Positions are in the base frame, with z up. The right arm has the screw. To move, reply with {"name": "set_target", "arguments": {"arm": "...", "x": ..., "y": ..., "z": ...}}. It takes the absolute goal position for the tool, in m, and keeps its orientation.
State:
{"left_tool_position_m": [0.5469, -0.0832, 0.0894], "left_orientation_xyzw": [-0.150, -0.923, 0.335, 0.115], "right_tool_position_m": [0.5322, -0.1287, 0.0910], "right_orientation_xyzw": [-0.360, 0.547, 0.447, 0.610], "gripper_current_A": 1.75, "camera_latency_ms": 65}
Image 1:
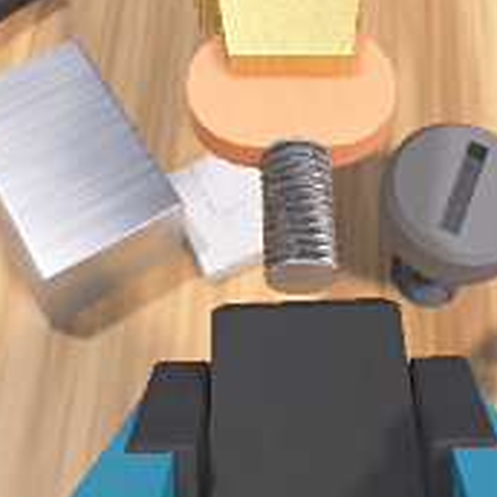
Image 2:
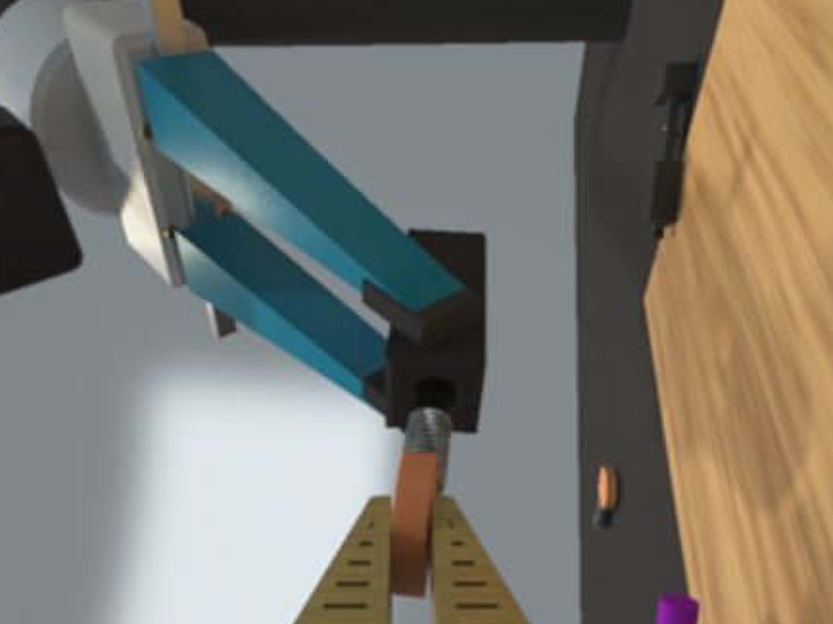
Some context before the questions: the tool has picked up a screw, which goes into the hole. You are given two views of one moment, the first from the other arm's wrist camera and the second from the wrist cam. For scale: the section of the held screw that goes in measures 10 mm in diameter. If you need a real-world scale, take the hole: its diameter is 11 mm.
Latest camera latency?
65 ms
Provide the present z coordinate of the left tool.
0.0894
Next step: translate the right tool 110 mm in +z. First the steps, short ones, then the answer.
Now at [0.5322, -0.1287, 0.0910]
Move by [0.0000, 0.0000, 0.1100]
x: 0.5322 + 0.0000 = 0.5322
y: -0.1287 + 0.0000 = -0.1287
z: 0.0910 + 0.1100 = 0.2010
So: {"name": "set_target", "arguments": {"arm": "right", "x": 0.5322, "y": -0.1287, "z": 0.2010}}
